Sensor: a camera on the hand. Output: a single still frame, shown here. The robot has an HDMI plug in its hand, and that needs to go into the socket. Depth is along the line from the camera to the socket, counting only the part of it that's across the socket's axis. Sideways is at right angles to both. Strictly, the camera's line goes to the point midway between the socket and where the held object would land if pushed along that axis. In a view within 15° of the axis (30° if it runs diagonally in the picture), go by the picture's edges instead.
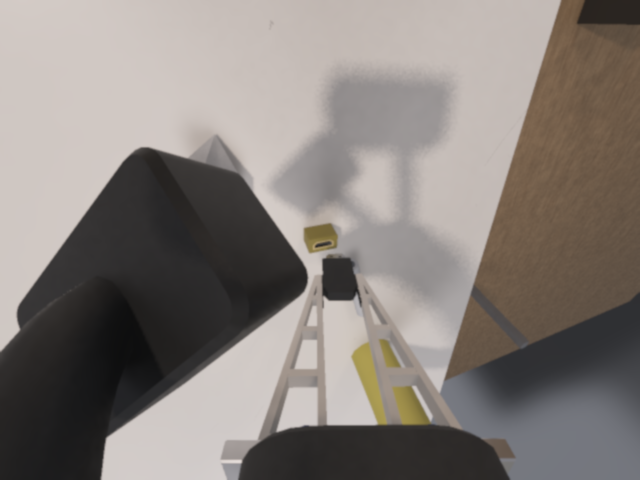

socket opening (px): (323, 244)
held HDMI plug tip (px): (335, 256)
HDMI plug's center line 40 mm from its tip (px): (339, 289)
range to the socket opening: 20.5 cm
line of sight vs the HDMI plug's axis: 31°
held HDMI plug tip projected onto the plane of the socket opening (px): (329, 245)
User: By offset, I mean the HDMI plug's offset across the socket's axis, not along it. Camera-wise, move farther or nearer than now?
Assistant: Nearer
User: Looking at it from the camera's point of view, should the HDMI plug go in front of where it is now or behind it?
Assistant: front
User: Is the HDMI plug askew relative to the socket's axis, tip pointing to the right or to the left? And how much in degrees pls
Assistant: right, 10°
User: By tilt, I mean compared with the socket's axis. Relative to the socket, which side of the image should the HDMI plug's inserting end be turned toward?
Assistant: Left
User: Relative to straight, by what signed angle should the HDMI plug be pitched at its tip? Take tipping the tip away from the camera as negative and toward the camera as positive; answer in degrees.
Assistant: +19°
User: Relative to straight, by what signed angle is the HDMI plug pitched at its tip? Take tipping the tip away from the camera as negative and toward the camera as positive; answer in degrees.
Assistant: -19°
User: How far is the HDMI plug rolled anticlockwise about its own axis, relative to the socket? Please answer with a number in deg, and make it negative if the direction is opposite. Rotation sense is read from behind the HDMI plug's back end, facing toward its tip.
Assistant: 0
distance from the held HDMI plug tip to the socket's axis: 6 mm
